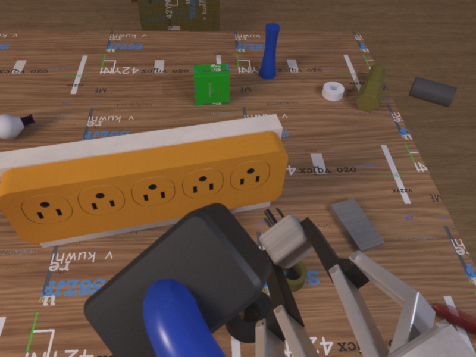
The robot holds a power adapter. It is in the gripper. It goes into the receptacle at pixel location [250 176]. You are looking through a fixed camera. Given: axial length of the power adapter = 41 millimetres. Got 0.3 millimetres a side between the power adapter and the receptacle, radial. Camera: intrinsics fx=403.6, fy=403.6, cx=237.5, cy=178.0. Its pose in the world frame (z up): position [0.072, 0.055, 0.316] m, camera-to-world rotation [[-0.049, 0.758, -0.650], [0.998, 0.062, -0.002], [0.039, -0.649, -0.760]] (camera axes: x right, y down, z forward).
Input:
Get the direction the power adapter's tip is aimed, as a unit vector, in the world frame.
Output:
[-0.85, -0.53, 0.08]
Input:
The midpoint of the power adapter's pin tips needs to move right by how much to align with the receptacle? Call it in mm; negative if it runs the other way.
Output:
-4.2
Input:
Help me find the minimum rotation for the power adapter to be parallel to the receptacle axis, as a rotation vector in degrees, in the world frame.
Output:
[1, -5, -15]
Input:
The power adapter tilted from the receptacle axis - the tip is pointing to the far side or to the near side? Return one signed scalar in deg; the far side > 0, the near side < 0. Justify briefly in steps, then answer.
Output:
Tip at [269, 212]
30 mm back along its center line: [289, 243]
If it were straight, that would be at [281, 244]
The difference has a component of 2.9 px to the far side
At about 0.64 px/mm, that's 2.9 / 0.64 = 4.5 mm
Its tail end leans asin(4.5 / 30) = 9° that way, so its tip points to the near side
=> -9
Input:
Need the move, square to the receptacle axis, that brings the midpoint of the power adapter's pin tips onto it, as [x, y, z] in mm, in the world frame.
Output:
[2.9, -9.4, 18.1]
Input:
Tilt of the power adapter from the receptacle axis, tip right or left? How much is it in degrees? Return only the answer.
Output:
Left, 13 degrees
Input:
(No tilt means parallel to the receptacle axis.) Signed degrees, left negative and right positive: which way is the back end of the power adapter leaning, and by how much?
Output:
+13°
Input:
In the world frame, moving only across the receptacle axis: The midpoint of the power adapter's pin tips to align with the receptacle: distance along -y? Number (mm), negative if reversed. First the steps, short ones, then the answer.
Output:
Move right ≈ -4.2 mm, along [-0.28, 0.92, 0.29]
Move to the far side ≈ -20.2 mm, along [-0.08, 0.27, -0.96]
y: -4.2 × 0.92 + -20.2 × 0.27 = -9.3 mm
=> +9.3
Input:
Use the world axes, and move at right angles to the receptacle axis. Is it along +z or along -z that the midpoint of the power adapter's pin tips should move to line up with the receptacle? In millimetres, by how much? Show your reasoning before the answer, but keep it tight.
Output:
Move right ≈ -4.2 mm, along [-0.28, 0.92, 0.29]
Move to the far side ≈ -20.2 mm, along [-0.08, 0.27, -0.96]
z: -4.2 × 0.29 + -20.2 × -0.96 = 18.2 mm
=> +z, 18.2 mm
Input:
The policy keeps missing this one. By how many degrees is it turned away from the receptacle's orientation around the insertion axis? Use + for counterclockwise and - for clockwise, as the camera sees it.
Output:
34°
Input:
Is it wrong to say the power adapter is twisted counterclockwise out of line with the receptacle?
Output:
No
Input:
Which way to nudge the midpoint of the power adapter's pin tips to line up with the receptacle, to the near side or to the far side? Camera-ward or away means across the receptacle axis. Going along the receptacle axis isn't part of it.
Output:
Near side
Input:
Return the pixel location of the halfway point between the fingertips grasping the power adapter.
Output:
[289, 242]
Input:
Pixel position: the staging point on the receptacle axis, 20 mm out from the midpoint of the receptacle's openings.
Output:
[257, 195]
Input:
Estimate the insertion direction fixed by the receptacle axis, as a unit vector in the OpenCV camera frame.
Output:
[-0.24, -0.74, 0.62]
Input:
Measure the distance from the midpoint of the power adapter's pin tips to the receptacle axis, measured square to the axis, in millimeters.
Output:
20.6 mm
